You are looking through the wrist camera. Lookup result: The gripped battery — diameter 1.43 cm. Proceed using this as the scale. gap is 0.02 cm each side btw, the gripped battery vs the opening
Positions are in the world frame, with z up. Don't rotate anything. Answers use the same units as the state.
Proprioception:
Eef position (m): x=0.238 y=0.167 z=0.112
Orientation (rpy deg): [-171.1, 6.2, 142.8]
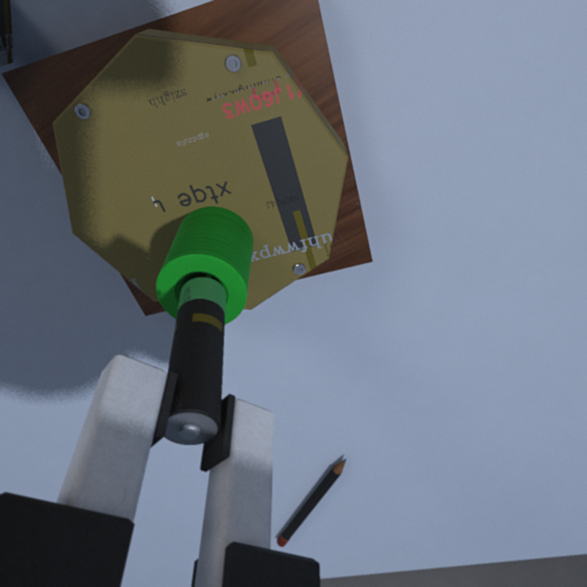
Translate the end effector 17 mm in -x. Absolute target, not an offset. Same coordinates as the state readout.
x=0.221 y=0.167 z=0.112

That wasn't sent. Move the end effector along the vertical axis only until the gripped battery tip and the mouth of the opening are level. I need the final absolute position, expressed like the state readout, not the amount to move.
x=0.238 y=0.167 z=0.108

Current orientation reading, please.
[-171.1, 6.2, 142.8]
